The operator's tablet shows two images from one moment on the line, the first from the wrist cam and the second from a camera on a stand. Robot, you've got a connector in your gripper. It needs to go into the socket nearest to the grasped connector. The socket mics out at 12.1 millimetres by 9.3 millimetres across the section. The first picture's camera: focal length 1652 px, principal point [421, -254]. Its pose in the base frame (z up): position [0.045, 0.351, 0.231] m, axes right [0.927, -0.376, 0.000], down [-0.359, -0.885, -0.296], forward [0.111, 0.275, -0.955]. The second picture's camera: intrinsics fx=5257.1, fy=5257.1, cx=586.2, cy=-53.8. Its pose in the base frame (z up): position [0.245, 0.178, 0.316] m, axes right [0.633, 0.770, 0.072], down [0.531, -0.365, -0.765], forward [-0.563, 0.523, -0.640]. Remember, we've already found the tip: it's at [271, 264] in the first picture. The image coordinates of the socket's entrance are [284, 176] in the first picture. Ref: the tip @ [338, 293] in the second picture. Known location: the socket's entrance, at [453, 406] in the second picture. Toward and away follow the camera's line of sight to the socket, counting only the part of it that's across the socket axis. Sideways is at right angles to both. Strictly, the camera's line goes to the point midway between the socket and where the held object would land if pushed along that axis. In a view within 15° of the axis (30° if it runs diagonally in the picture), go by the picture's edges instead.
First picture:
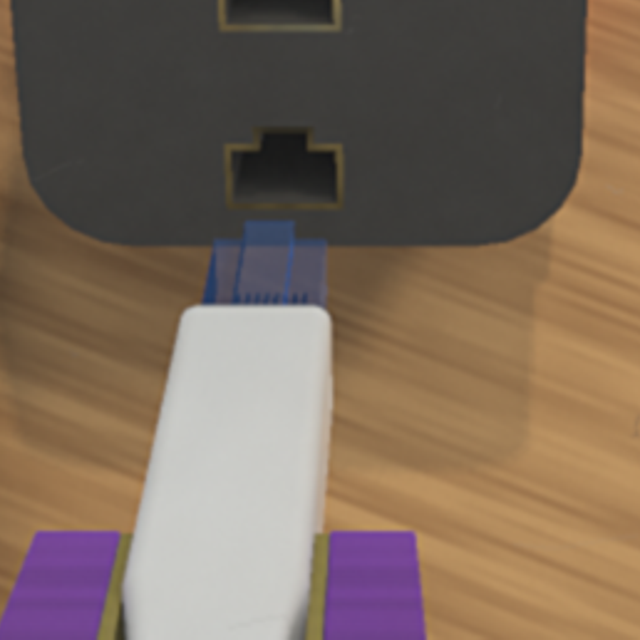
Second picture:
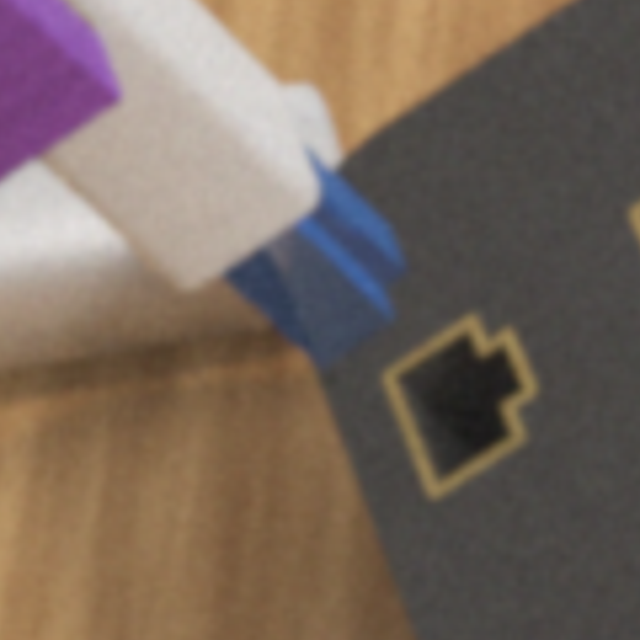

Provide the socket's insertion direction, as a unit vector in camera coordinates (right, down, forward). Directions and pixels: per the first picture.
[0.00, -0.30, 0.95]
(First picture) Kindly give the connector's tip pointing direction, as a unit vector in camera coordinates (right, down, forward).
[0.00, -0.30, 0.95]
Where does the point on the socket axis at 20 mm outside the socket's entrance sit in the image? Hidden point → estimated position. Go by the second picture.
[316, 271]
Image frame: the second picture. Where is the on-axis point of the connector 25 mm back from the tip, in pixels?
[153, 113]
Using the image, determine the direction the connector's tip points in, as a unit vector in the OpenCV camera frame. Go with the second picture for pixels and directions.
[0.49, 0.55, 0.68]
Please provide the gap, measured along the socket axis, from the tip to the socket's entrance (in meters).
0.0169 m
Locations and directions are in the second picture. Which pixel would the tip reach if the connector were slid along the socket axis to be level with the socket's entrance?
[453, 406]
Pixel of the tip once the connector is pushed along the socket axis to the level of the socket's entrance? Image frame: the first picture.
[284, 176]
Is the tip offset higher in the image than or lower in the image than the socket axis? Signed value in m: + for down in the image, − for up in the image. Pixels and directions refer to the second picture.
0.0000
